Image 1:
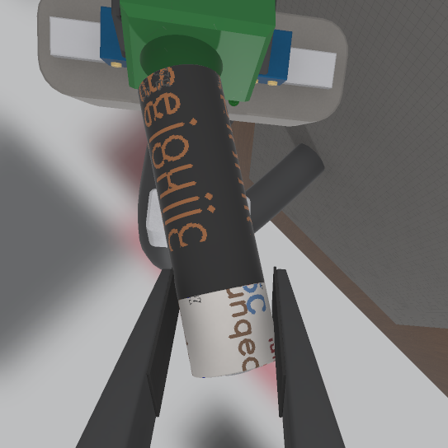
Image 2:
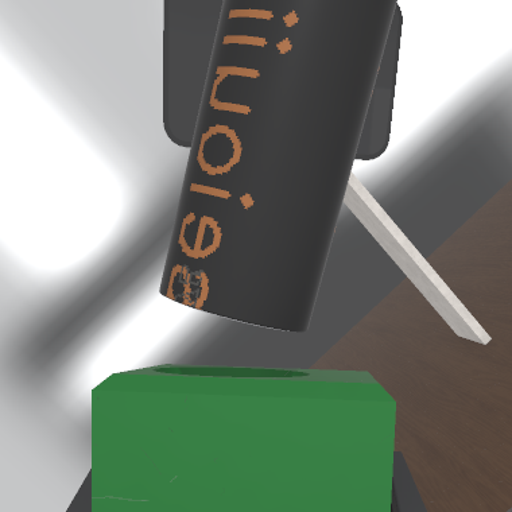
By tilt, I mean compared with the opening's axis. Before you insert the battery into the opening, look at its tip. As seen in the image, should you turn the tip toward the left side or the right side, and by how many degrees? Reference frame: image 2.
The right side, 12 degrees

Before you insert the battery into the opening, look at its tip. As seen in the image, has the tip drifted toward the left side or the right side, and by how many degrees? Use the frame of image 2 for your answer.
The left side, 12 degrees

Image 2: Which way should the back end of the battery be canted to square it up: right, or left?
It should be canted left.

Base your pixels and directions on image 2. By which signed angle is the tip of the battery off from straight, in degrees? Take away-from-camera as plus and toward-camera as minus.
+7°

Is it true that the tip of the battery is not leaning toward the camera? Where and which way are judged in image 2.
Yes

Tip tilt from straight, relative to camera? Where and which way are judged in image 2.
7° away from the camera.

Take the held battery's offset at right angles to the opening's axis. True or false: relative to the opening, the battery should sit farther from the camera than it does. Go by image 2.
False

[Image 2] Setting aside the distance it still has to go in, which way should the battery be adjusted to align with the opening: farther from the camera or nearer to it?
Nearer
